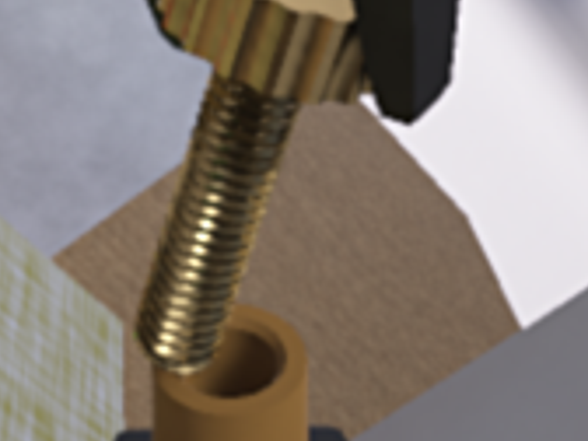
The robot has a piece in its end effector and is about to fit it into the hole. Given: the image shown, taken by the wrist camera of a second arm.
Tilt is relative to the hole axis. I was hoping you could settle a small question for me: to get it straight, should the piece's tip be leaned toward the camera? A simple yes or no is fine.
Yes

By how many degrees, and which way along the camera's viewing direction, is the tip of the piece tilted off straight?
8° away from the camera

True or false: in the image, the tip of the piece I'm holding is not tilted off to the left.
False

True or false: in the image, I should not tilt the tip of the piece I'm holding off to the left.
True

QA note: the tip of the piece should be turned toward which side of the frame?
Right

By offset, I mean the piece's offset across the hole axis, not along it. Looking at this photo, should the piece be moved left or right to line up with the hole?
It should be moved right.

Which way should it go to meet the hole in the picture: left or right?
Right
